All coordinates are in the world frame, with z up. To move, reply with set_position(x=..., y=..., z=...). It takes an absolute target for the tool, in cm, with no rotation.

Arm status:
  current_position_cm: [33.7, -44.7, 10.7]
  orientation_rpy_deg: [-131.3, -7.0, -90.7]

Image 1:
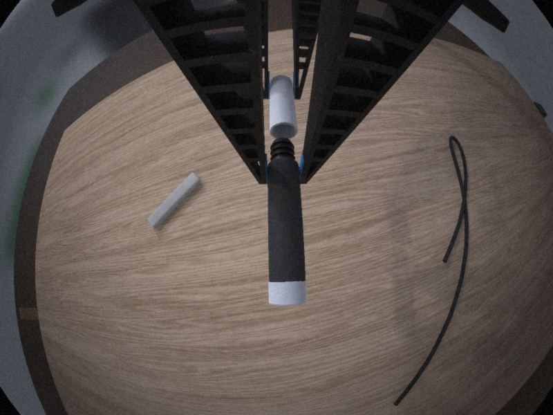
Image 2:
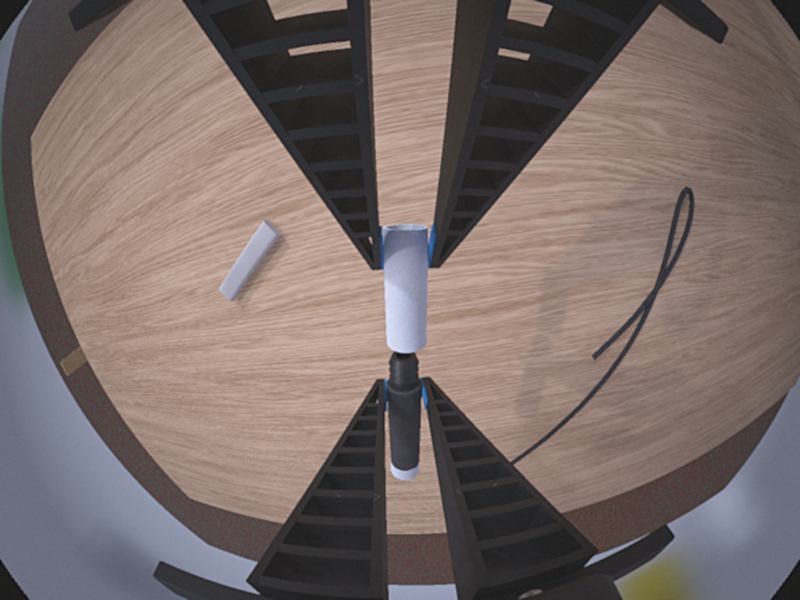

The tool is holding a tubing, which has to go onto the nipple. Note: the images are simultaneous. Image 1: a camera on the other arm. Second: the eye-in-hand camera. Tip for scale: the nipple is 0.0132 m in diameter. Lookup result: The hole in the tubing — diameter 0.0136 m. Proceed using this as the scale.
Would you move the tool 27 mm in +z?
set_position(x=33.7, y=-44.7, z=13.4)
